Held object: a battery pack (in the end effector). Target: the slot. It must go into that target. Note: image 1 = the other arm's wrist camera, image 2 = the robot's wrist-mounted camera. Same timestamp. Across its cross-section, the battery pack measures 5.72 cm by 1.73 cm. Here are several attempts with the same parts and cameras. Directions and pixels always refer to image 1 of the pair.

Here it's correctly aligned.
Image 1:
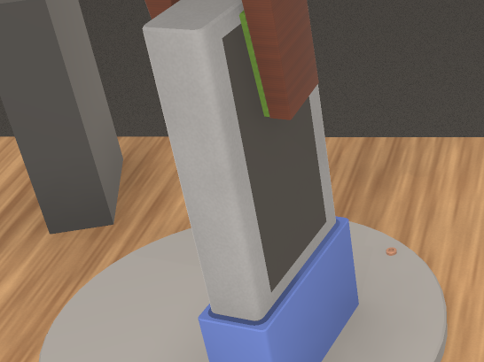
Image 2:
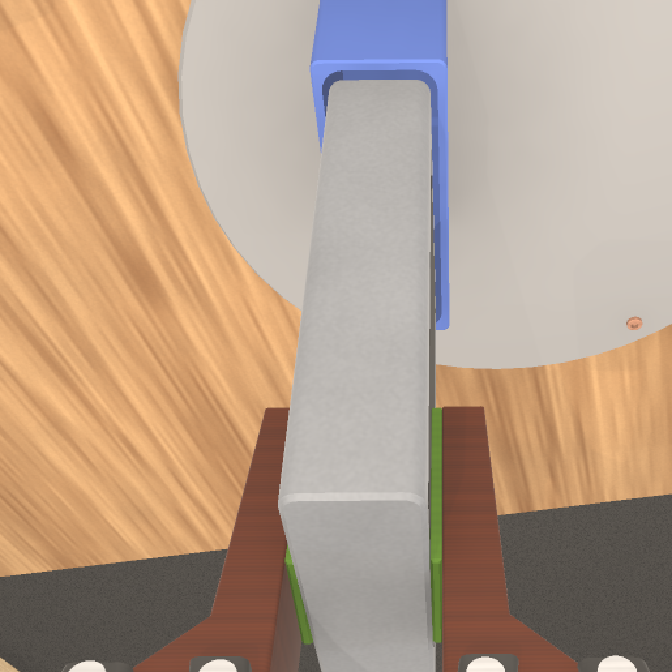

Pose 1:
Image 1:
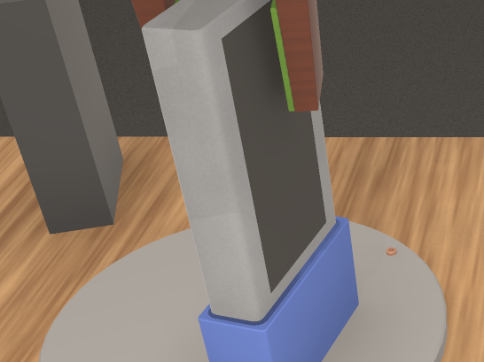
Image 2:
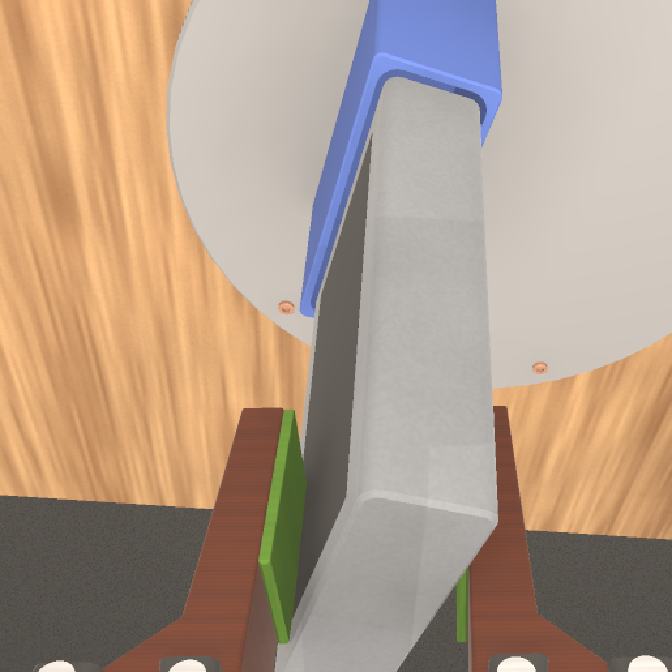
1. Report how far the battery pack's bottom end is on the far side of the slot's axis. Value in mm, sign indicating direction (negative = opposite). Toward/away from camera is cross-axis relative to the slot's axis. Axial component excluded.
0
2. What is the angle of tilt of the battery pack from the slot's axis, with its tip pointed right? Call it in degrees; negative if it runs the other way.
0

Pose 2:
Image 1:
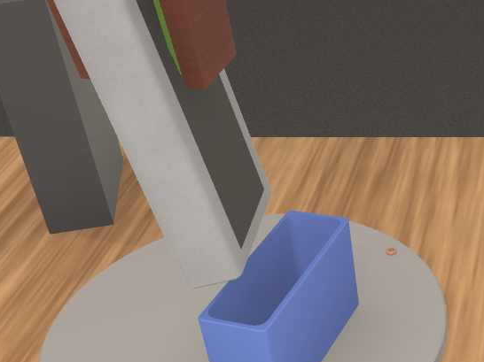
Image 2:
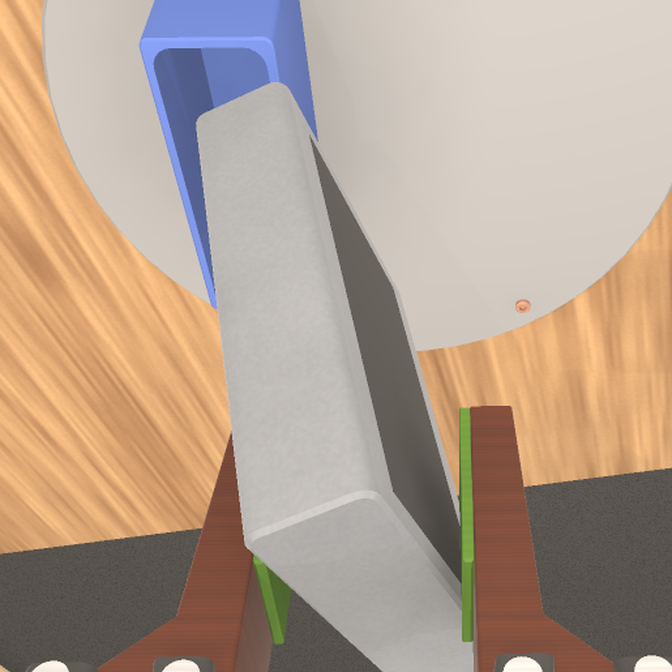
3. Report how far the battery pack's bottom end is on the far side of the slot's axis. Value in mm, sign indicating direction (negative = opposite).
8
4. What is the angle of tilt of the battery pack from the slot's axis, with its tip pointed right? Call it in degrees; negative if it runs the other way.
10

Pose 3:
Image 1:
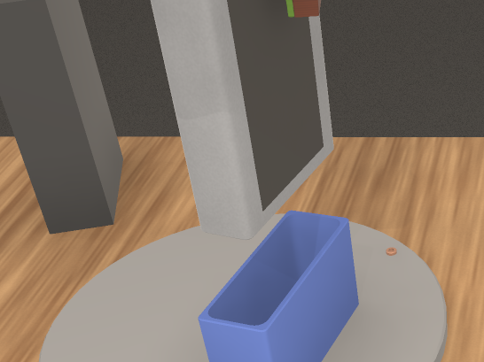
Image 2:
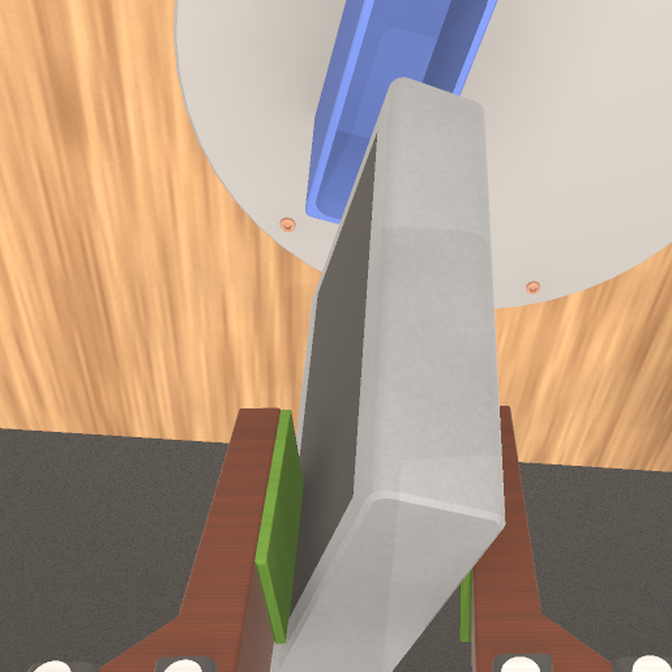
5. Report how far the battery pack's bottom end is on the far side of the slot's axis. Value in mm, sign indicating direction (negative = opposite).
7
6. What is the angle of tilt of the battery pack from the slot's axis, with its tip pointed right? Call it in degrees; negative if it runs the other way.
-1
